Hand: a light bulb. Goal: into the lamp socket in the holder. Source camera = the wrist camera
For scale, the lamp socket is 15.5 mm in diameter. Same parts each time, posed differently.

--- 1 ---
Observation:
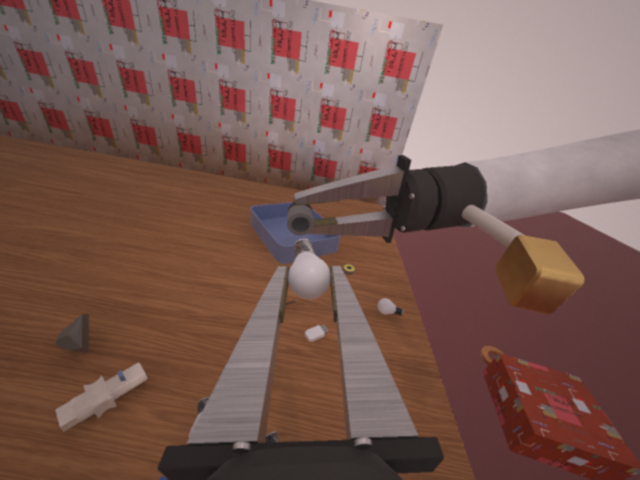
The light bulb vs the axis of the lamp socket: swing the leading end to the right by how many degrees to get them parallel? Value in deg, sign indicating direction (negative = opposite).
+6
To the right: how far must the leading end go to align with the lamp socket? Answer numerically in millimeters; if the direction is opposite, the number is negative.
-1.3
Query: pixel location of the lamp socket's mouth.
(300, 224)

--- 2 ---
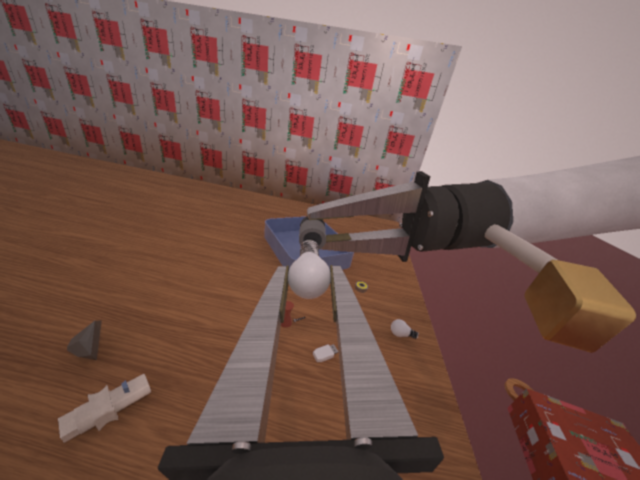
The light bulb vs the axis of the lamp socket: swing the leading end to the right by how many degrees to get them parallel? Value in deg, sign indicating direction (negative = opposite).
+1
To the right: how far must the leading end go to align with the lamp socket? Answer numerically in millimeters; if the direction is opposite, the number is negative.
+2.4
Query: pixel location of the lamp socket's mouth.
(312, 240)

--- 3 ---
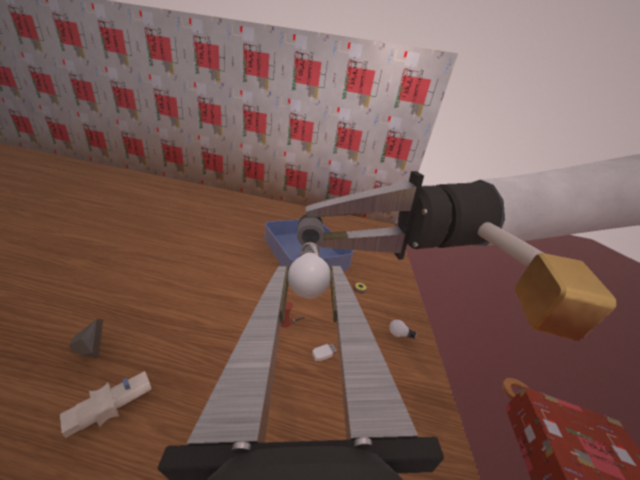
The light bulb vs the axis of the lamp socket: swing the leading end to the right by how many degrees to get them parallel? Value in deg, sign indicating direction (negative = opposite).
0
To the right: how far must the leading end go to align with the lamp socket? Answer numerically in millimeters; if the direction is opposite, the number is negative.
0.0
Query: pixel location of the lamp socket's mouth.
(310, 236)

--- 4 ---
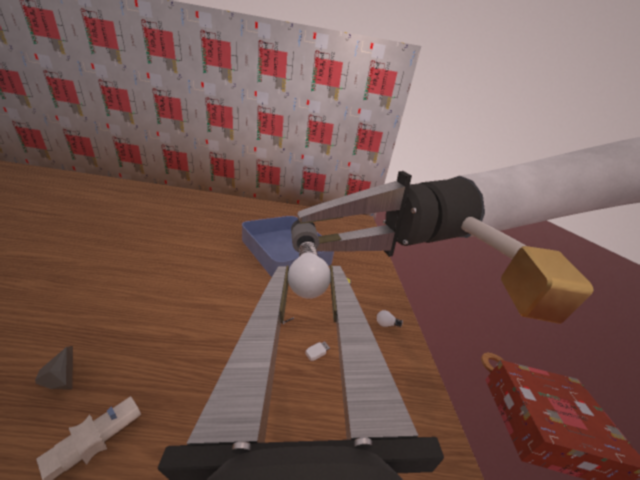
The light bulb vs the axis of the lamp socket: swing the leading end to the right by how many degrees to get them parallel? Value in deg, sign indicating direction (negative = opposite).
-4
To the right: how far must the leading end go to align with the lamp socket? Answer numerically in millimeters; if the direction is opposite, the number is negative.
-0.7
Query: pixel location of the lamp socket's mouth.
(305, 243)

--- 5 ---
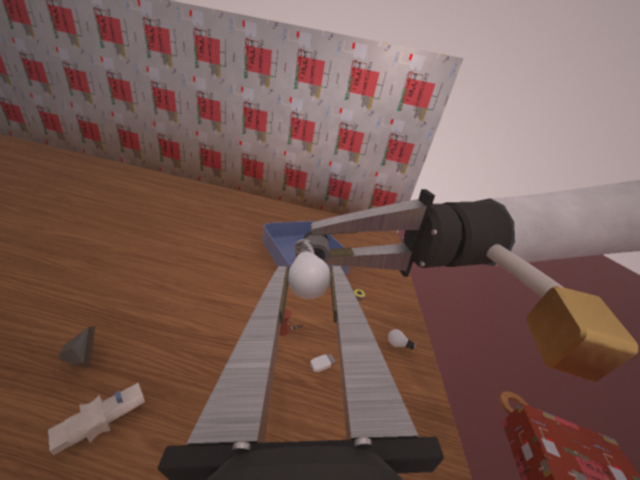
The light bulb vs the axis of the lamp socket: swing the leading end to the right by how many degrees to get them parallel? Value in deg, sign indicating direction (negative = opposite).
+10
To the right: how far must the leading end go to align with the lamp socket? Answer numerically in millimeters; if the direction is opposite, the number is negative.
+10.0
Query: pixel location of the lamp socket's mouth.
(315, 255)

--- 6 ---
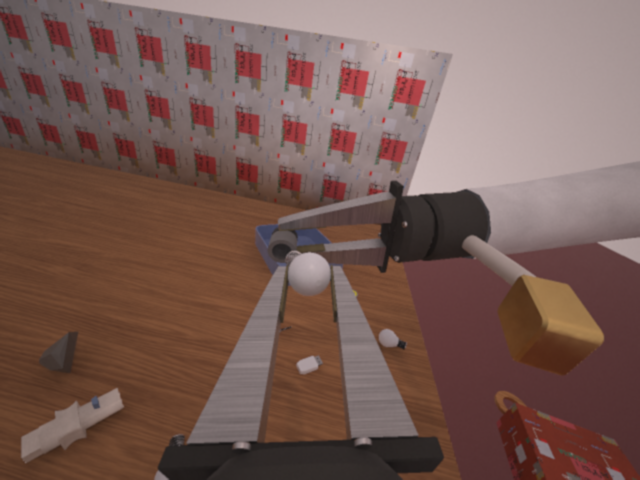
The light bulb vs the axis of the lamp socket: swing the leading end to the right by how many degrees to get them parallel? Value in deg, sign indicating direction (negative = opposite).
+21
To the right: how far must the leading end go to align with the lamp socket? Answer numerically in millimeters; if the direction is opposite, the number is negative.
-9.8
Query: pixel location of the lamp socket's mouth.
(281, 251)

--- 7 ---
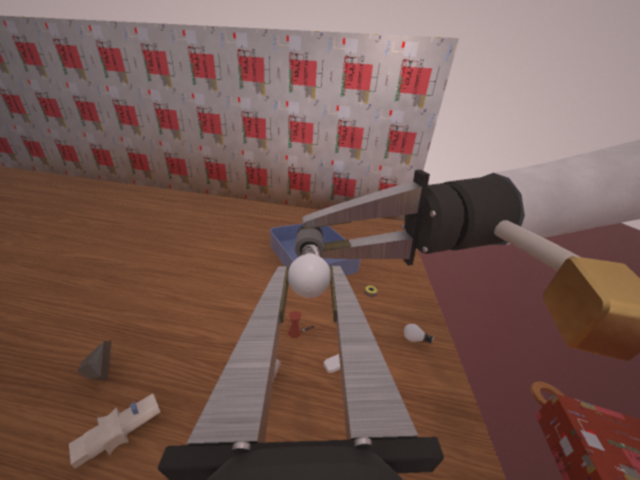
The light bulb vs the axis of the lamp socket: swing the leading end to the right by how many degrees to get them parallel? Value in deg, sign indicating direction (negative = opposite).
-1
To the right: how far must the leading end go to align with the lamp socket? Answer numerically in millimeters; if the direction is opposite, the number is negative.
-1.4
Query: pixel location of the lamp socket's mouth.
(309, 249)

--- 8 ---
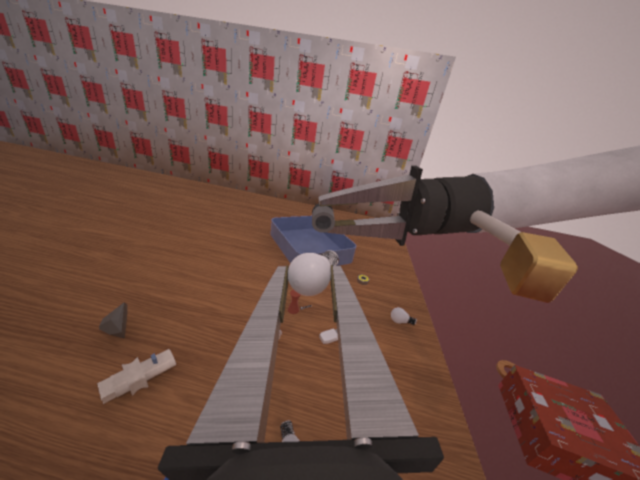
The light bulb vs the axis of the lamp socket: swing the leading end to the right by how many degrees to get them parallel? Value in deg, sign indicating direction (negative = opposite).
-30
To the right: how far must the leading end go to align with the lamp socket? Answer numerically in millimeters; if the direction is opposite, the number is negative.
-4.1
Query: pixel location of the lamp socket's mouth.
(323, 222)
